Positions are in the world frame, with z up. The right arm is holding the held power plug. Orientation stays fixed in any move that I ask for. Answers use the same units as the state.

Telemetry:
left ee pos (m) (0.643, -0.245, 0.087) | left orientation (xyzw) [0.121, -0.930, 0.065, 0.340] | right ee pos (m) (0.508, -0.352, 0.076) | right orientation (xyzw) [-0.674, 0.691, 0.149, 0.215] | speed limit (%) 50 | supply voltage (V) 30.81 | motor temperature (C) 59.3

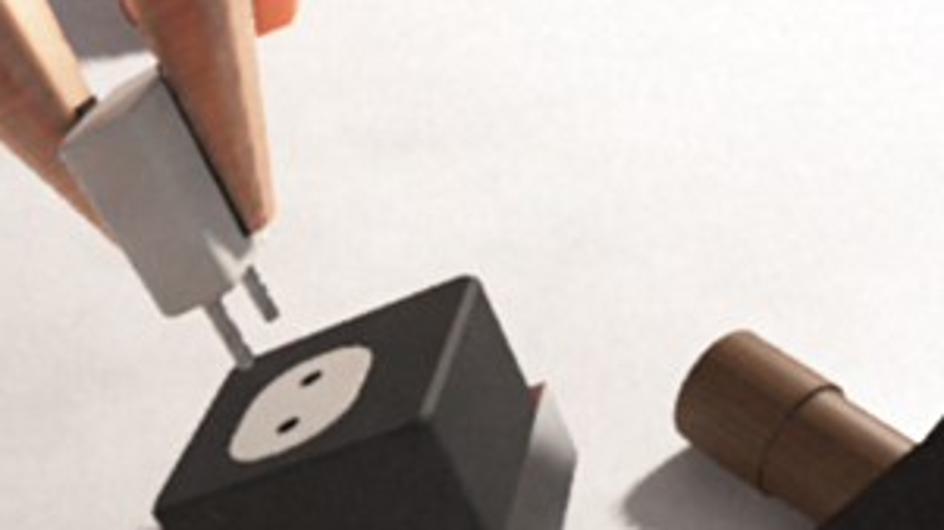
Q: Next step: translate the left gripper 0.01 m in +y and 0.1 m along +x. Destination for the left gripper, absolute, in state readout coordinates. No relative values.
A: (0.743, -0.235, 0.087)
